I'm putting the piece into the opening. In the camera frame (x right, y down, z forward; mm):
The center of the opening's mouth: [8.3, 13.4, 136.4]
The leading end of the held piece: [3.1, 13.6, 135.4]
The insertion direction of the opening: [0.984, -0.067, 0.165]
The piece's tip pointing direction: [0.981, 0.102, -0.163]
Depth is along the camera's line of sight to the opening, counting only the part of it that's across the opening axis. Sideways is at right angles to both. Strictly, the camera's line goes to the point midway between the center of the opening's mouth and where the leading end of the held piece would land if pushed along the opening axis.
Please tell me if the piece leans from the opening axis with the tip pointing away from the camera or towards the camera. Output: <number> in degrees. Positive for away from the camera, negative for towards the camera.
-18
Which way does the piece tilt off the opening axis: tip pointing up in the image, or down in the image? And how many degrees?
Down, 12 deg
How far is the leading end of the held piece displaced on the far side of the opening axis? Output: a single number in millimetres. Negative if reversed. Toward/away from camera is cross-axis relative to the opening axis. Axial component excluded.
0
